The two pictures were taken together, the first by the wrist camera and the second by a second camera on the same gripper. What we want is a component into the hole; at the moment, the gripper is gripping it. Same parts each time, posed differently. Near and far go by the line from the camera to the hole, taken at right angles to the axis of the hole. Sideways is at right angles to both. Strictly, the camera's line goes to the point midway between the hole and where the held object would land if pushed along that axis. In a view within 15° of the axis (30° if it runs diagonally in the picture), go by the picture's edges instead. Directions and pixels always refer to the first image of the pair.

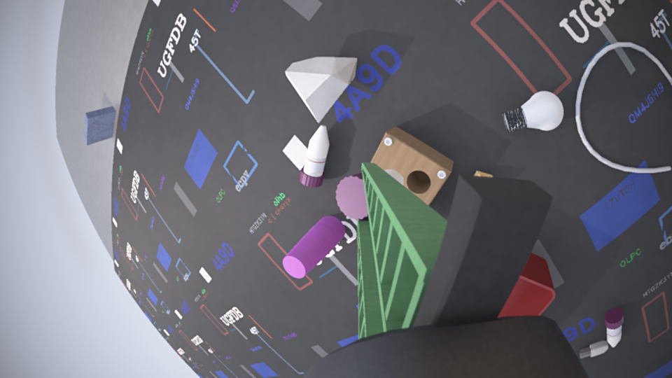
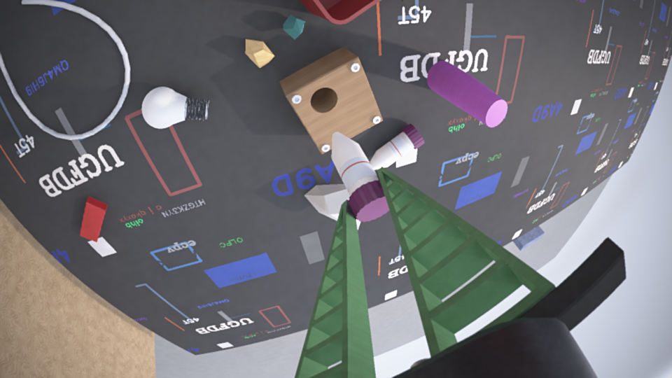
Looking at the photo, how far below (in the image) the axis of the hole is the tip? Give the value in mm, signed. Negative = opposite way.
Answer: -10.2
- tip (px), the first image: (400, 179)
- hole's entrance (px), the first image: (418, 182)
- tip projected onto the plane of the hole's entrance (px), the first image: (408, 168)

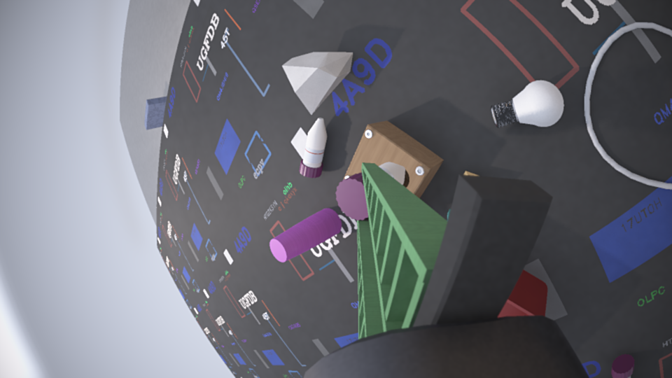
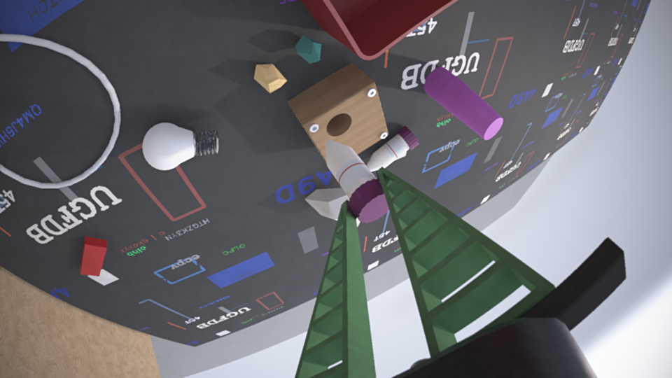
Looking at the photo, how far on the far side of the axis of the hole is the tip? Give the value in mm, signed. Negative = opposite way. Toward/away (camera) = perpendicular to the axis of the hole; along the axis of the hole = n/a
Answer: -13.4
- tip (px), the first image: (402, 169)
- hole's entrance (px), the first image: (397, 178)
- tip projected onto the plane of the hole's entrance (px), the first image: (408, 166)

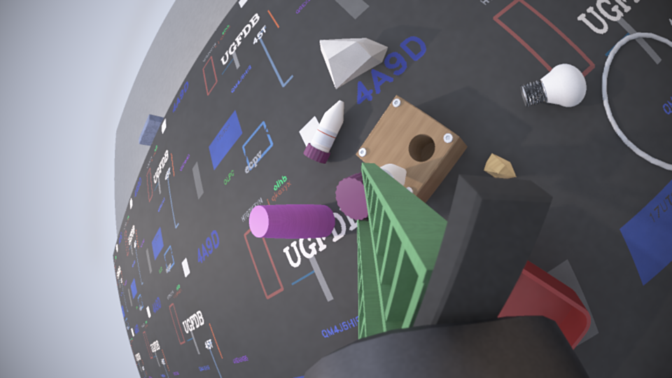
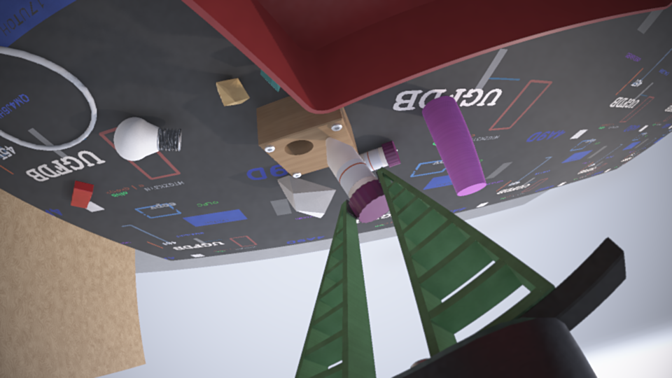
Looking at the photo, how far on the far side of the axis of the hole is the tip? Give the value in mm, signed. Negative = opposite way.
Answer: 4.6
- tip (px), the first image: (403, 171)
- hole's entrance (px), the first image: (421, 147)
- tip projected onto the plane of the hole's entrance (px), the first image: (403, 172)

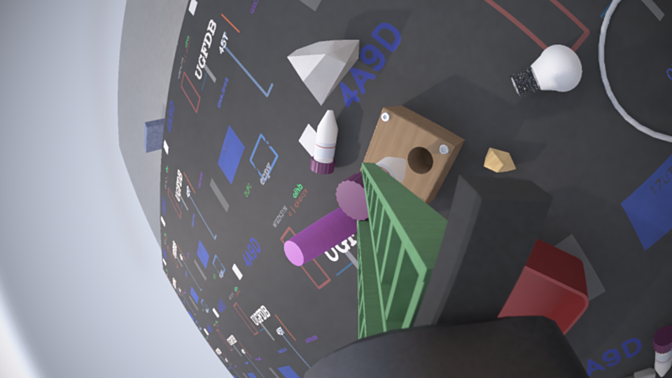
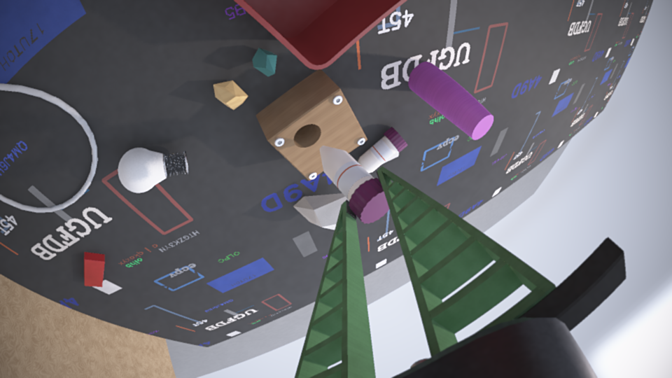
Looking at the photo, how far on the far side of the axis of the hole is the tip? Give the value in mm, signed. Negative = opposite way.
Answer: 7.5
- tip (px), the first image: (403, 161)
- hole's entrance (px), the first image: (420, 160)
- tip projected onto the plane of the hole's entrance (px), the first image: (409, 158)

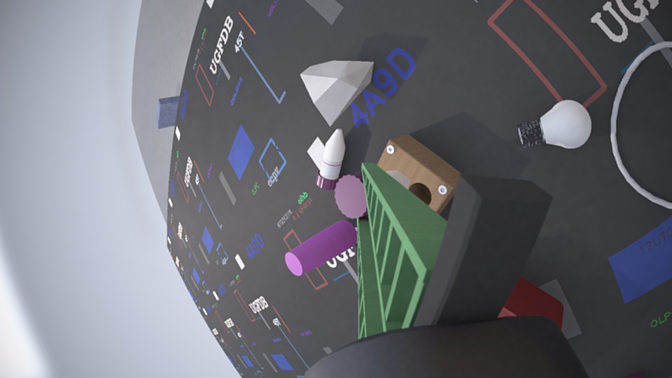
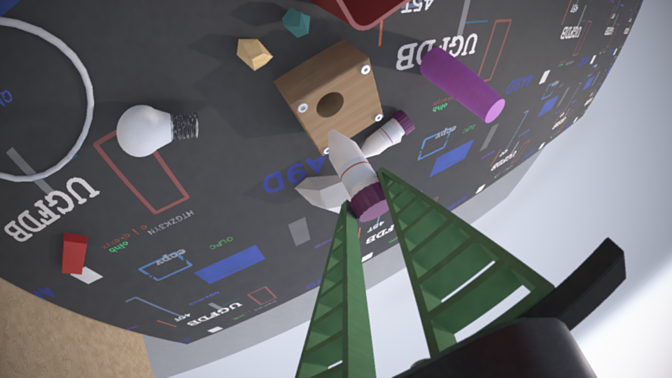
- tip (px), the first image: (407, 181)
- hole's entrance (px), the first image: (419, 195)
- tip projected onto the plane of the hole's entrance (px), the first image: (414, 177)
